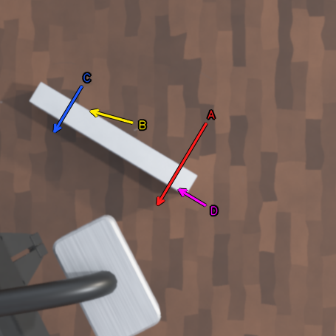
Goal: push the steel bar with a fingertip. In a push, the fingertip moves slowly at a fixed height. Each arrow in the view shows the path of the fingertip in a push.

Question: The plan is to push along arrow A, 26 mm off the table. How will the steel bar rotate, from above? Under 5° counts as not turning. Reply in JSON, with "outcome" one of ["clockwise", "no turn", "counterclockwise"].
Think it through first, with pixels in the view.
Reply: The push goes from [205, 123] to [157, 204].
In the view, it goes mostly down.
The center of mass is at [113, 139].
The push's line passes right of the center of mass.
Pushing down, right of the center of mass, turns it clockwise.
Answer: {"outcome": "clockwise"}
